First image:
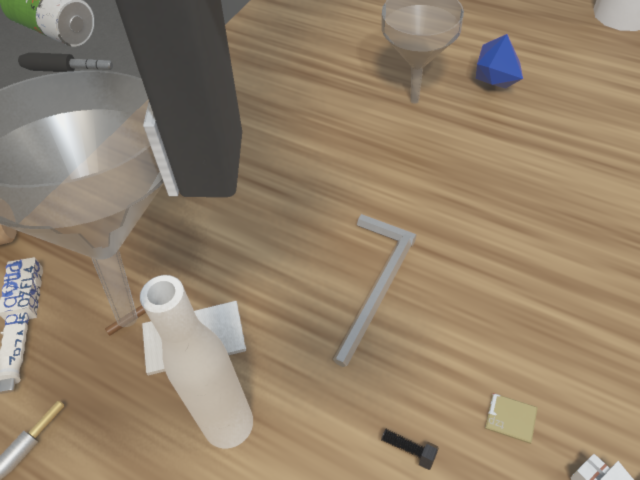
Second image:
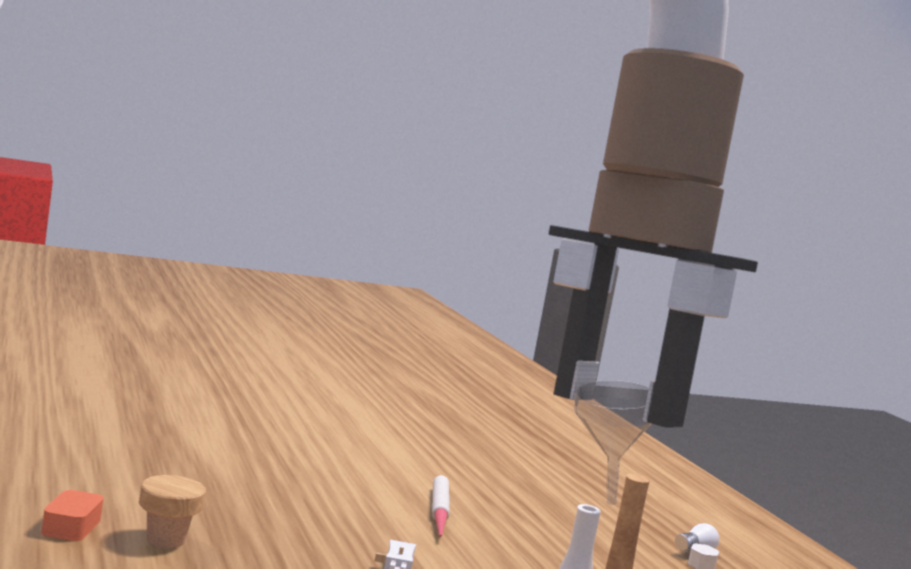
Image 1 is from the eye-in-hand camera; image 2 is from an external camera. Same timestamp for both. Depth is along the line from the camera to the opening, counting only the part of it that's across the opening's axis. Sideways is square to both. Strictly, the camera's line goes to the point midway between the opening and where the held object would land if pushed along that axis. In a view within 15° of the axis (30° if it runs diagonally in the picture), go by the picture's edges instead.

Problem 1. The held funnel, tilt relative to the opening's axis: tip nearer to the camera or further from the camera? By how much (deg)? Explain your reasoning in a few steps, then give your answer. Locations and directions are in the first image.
Tip at (127, 319)
50 mm back along its center line: (78, 175)
If it were straight, that would be at (53, 205)
The difference has a component of 19.9 px further from the camera
At about 3.18 px/mm, that's 19.9 / 3.18 = 6.3 mm
Its top leans asin(6.3 / 50) = 7° that way, so its tip points nearer to the camera
Answer: 7° nearer
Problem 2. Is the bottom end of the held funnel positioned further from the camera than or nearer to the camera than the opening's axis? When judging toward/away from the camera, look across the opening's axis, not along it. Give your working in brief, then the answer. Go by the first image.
The first image: tip at (127, 319), opening at (161, 292)
The second image: tip at (611, 502), opening at (589, 508)
Let g be the gap along the axis, d the offset away from the first image's camera, and s the offset to the right in the first image
s ≈ -11.7 mm
In the first image it looks -2.4 mm out along the axis: 0.59 g + 0.81 d + 0.04 s = -2.4
In the second image it looks 5.8 mm out along the axis: 0.95 g - 0.31 d - 0.02 s = 5.8
Solving: g = 4.1 mm, d = -5.4 mm
Answer: Nearer
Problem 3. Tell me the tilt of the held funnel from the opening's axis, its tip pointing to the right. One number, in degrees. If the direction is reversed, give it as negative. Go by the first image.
-9
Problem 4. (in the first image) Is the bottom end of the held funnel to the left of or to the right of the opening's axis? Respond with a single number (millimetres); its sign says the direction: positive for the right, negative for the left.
-11.7
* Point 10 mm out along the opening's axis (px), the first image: (151, 274)
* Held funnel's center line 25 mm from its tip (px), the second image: (613, 460)
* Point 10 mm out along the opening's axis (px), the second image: (592, 491)
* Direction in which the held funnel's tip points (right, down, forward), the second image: [-0.01, 0.97, 0.25]
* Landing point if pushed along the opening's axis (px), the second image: (610, 509)
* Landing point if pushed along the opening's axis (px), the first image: (131, 326)
